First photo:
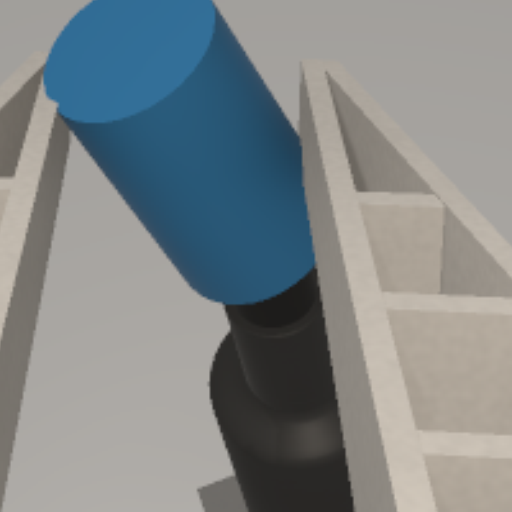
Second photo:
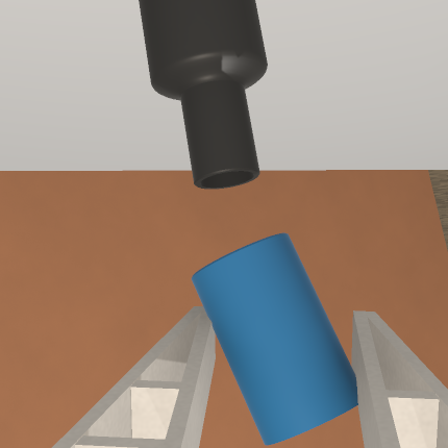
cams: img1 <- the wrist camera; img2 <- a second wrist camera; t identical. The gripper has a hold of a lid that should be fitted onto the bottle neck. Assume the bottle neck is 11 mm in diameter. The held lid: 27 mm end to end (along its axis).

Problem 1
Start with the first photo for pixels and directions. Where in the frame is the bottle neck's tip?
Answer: (273, 288)
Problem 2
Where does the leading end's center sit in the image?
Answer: (255, 228)
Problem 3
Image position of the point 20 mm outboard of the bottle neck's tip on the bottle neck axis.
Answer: (242, 172)
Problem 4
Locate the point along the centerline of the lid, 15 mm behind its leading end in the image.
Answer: (188, 133)
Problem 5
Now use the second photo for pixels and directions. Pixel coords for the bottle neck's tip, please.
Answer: (227, 179)
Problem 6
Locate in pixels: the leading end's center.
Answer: (239, 255)
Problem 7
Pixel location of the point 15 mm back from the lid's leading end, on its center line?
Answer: (280, 343)
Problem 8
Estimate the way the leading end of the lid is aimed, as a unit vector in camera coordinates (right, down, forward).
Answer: [-0.41, -0.88, 0.23]
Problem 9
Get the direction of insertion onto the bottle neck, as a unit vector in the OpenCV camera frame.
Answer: [-0.16, -0.95, 0.28]
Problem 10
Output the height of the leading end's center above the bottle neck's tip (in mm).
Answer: 13.0
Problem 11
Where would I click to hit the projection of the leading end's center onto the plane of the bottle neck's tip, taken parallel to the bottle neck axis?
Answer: (226, 177)
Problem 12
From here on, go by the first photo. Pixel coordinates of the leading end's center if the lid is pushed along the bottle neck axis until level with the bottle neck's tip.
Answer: (274, 301)
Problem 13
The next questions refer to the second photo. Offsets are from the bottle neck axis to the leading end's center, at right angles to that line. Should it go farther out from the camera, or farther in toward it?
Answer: Farther out from the camera, 1.5 mm.
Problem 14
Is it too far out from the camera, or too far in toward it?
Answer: Too far in toward the camera, 1.5 mm.
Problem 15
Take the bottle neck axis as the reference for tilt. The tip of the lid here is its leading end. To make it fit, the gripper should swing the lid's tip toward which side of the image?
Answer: Right
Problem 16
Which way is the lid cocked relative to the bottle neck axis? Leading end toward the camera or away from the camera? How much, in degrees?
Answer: 2.9 deg toward
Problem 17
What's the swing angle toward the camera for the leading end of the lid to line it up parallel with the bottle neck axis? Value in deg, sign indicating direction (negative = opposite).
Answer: -2.9
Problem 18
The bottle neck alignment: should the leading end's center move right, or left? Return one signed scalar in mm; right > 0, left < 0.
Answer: 0.1
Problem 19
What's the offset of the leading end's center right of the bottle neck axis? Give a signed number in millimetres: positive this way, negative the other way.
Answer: -0.1
